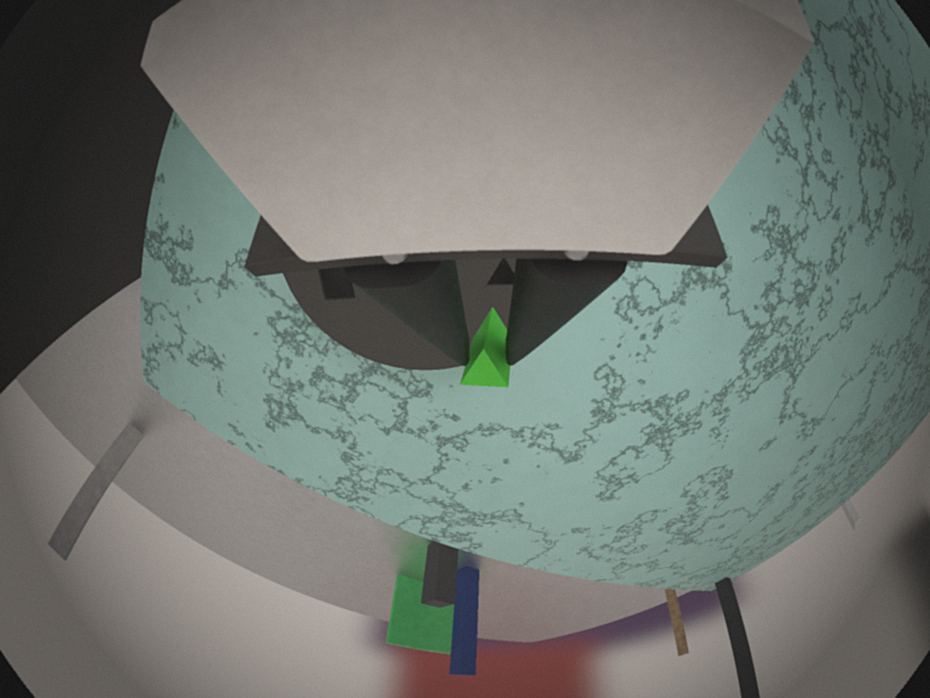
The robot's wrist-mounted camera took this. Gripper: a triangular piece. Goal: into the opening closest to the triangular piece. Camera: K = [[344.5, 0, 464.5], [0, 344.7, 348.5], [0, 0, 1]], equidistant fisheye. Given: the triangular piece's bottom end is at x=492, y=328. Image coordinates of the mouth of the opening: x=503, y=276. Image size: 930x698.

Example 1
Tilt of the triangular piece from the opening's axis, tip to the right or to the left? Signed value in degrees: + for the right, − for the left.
5.8
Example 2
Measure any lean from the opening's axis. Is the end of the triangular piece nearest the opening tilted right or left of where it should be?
right
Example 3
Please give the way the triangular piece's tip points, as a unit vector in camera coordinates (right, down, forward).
[0.16, -0.50, 0.85]
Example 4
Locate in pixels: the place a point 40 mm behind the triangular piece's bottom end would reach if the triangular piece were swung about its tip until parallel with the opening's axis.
x=494, y=373
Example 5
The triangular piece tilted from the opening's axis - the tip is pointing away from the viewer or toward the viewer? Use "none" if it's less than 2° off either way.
Away
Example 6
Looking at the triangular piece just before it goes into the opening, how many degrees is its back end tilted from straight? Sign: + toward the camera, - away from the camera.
+4.2°
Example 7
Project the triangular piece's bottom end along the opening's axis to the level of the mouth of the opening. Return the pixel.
x=491, y=289
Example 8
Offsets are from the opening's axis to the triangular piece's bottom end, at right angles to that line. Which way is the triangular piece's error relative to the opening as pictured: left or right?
Left
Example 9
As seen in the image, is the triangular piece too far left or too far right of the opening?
Too far left
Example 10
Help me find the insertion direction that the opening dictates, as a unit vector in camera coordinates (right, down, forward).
[0.05, -0.55, 0.83]
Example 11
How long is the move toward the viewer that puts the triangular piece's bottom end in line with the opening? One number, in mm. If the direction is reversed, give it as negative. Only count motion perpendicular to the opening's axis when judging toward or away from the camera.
8.7
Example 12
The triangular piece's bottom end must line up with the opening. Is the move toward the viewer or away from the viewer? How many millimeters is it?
Toward, 8.7 mm
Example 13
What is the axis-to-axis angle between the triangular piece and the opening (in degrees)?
7.2°
